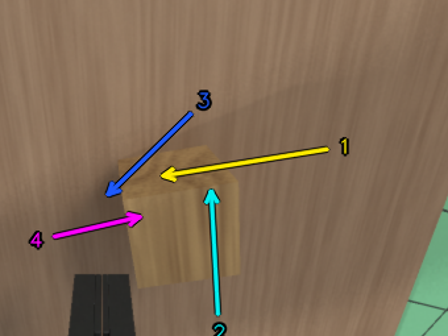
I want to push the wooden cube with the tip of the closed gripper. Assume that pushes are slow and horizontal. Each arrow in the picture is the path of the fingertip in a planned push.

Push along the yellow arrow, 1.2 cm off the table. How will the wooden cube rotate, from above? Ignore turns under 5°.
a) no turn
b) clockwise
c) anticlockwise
c
